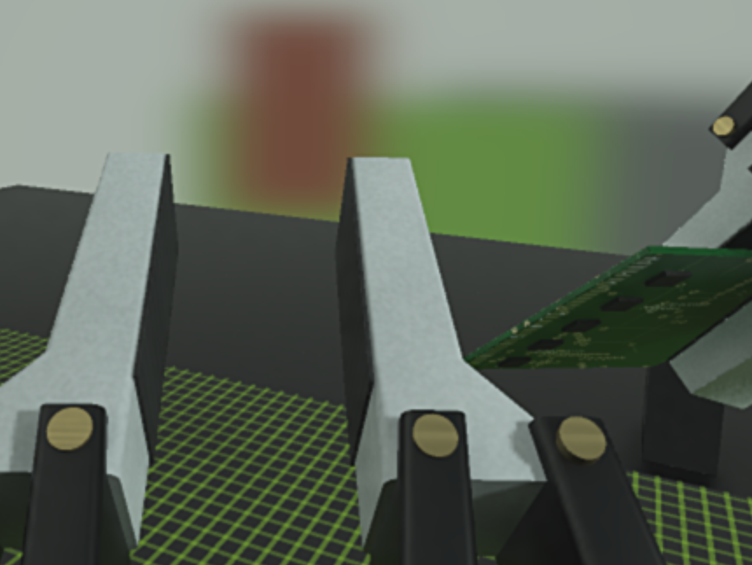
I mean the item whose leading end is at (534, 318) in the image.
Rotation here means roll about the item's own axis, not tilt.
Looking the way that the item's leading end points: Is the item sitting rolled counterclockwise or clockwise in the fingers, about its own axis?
Counterclockwise
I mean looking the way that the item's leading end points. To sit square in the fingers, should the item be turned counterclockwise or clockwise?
Clockwise
